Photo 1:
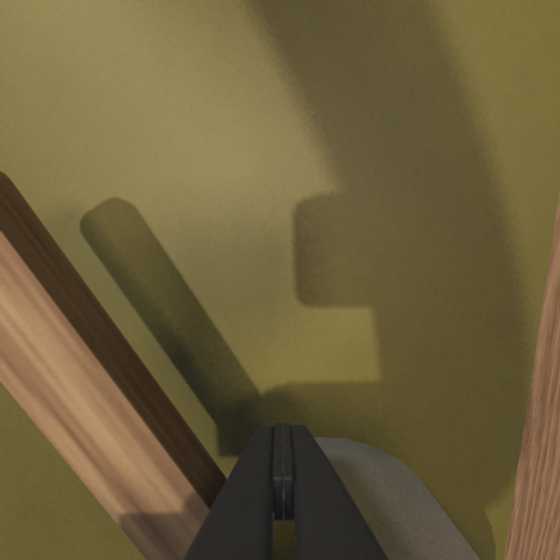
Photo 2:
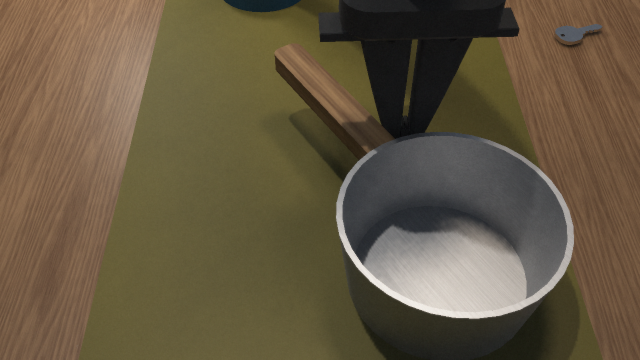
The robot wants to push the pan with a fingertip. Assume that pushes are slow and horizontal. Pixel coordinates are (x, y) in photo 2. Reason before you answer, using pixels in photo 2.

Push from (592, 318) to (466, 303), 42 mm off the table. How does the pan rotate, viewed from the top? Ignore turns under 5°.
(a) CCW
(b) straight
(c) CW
Center of mass: (435, 244)
Looking along the push, its line passes 50 mm left of the center of mass.
Pushing on the left turns it clockwise.
Answer: c
